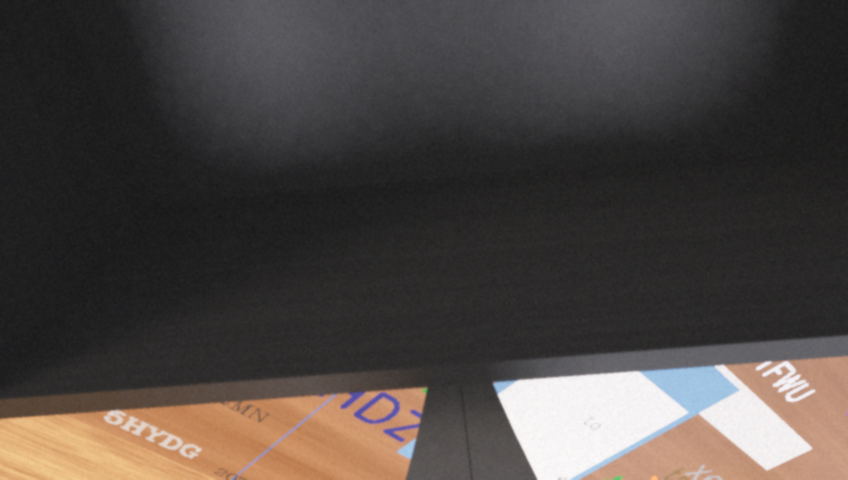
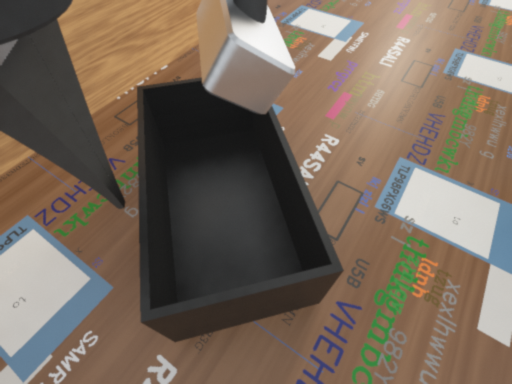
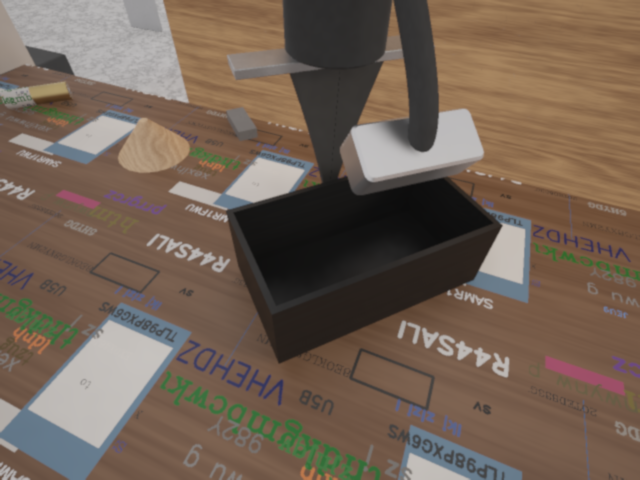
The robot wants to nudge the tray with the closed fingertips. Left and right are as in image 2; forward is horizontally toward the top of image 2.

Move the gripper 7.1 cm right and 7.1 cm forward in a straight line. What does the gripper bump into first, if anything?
The tray
